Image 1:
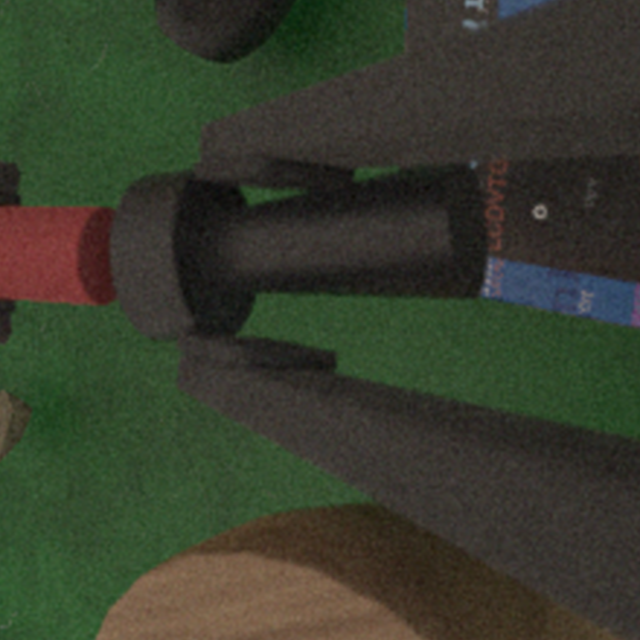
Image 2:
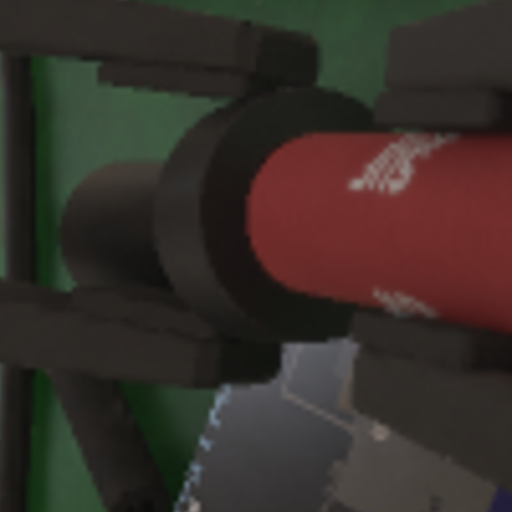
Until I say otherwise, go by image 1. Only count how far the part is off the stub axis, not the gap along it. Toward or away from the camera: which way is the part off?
Away from the camera

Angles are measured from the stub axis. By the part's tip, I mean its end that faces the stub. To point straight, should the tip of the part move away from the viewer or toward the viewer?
toward

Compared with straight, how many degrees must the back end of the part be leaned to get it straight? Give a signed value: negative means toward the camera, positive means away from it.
+2°

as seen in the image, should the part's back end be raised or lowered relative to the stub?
it should be lowered.
